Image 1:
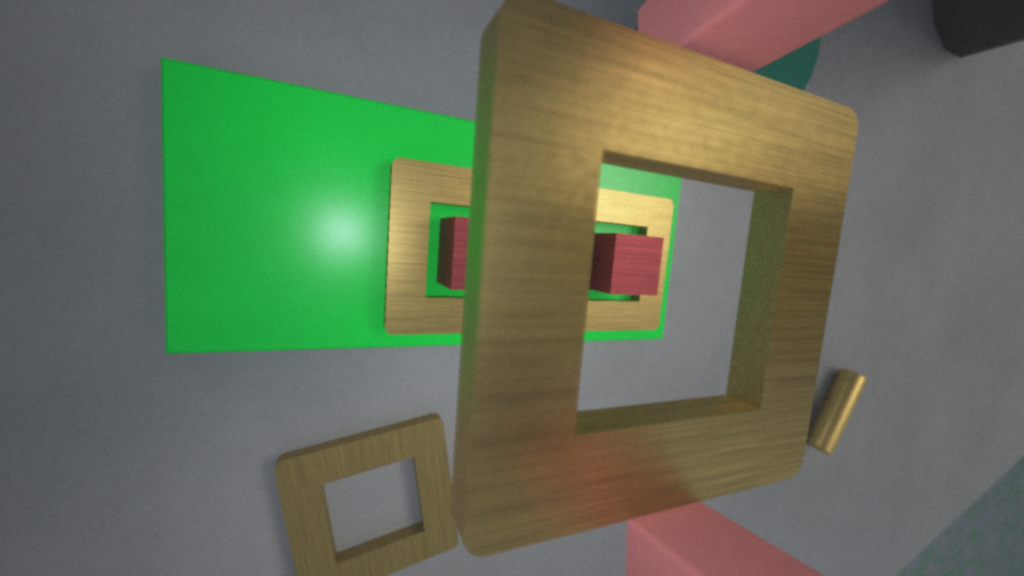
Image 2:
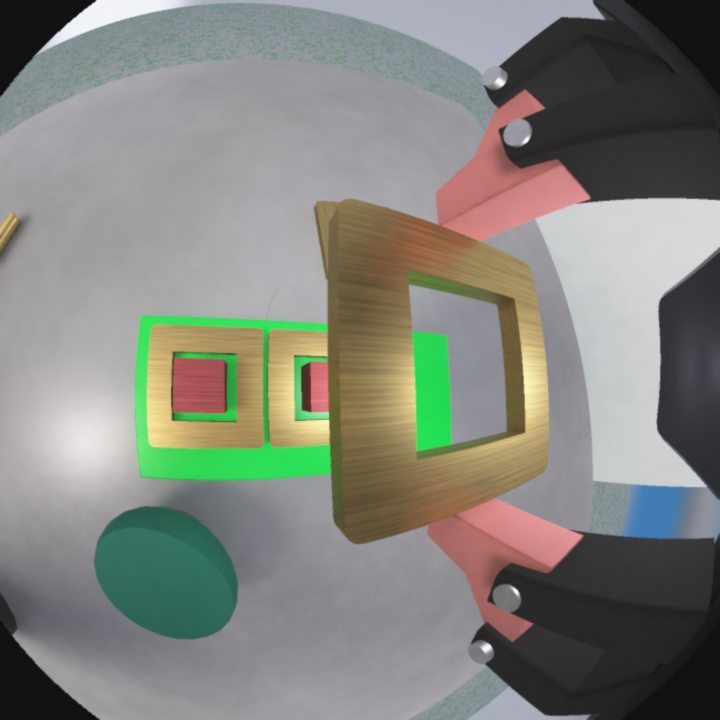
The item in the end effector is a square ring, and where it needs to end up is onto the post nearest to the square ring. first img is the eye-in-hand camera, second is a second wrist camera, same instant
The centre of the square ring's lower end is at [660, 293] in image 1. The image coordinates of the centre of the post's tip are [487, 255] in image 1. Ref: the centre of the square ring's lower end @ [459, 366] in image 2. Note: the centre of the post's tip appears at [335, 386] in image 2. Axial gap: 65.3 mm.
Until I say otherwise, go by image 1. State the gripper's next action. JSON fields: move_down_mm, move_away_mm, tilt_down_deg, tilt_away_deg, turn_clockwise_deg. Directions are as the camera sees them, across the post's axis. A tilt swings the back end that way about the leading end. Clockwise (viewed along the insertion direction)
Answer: {"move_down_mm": -1.1, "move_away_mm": 1.0, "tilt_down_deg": 0, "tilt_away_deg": 0, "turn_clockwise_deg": 0}
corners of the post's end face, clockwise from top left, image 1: [455, 216], [522, 223], [517, 291], [450, 289]
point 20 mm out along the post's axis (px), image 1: [517, 260]
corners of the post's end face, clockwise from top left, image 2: [310, 361], [357, 362], [358, 410], [311, 412]
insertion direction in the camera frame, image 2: [-0.41, 0.13, 0.90]
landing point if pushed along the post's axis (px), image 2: [337, 384]
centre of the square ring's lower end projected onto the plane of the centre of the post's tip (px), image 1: [483, 259]
